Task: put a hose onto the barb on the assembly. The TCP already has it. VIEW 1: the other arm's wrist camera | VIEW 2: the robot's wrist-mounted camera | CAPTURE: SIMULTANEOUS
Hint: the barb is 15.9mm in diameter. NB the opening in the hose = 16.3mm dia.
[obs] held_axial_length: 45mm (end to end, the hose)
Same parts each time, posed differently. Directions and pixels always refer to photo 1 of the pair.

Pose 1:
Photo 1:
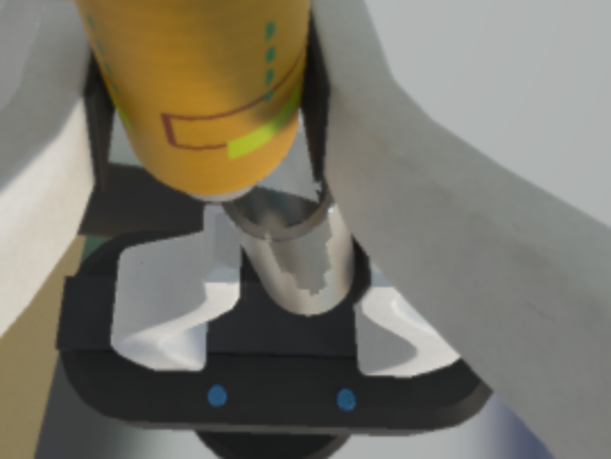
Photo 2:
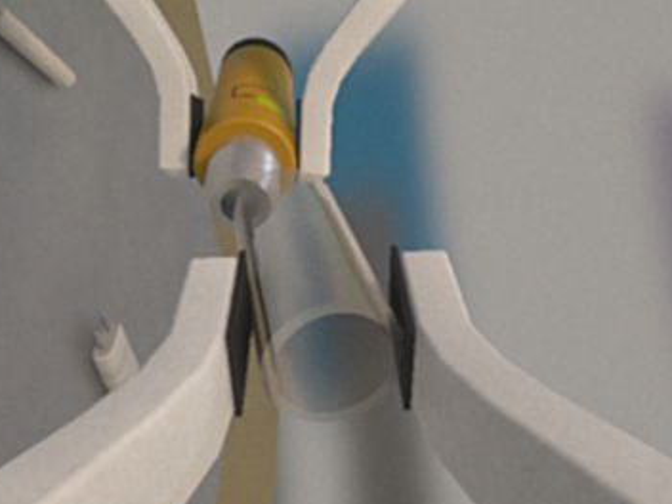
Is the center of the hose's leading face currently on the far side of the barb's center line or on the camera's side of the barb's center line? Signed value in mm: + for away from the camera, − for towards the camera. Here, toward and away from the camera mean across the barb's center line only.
-1.2
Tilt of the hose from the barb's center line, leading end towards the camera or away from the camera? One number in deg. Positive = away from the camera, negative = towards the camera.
3

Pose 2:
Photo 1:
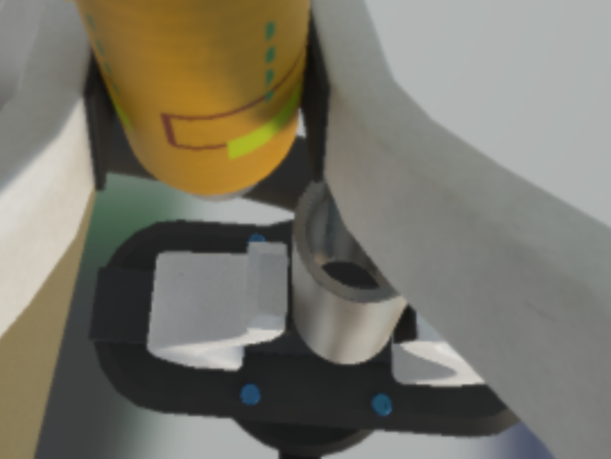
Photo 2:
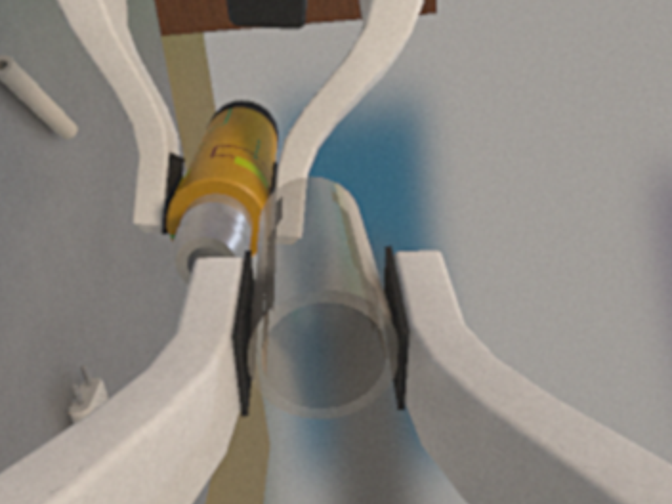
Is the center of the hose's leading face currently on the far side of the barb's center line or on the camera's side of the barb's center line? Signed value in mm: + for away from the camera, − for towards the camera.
-7.5
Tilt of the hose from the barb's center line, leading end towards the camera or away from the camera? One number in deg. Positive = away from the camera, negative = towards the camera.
2
